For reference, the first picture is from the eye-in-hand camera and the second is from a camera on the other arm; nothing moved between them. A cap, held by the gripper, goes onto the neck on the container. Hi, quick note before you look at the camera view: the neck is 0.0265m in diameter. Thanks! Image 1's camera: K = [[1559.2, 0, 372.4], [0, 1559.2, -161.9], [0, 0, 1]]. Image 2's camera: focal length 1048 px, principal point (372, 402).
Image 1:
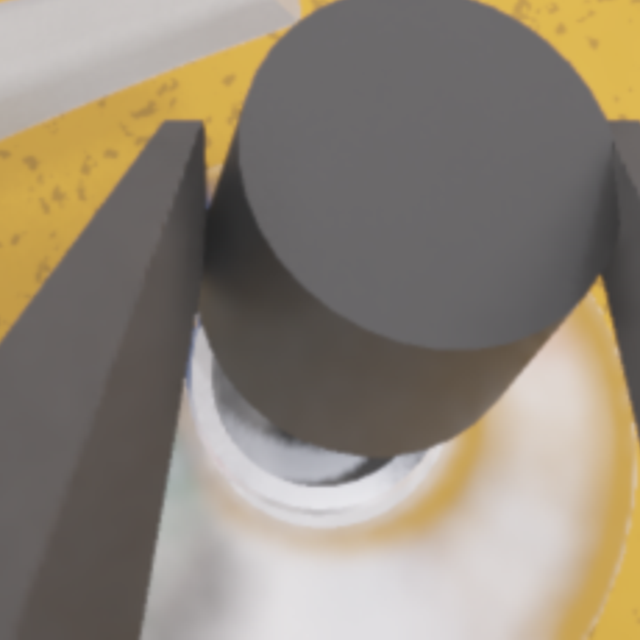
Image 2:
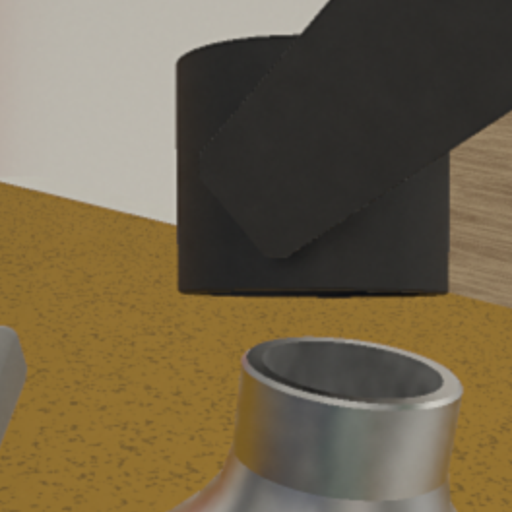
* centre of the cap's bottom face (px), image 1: (364, 282)
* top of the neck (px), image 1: (322, 367)
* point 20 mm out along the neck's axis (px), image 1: (316, 322)
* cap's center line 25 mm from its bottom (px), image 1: (430, 161)
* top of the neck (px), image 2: (353, 367)
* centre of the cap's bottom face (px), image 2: (314, 294)
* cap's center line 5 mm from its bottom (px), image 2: (314, 252)
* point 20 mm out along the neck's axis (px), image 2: (377, 199)
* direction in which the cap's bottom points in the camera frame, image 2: [0.00, 1.00, 0.07]
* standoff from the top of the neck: 7 mm
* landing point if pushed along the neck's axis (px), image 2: (307, 350)
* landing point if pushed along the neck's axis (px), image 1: (364, 299)

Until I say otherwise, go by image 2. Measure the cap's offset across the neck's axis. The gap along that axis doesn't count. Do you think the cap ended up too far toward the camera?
No

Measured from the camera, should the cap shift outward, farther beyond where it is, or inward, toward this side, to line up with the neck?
Inward

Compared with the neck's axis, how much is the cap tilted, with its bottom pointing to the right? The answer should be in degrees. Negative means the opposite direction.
8

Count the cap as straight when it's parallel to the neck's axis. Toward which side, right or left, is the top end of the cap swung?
left

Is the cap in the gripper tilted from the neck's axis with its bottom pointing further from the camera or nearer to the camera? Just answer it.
nearer

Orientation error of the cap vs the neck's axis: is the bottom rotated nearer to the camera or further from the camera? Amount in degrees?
nearer, 14°

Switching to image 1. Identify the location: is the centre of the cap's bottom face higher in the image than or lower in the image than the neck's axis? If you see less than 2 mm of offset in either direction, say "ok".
higher
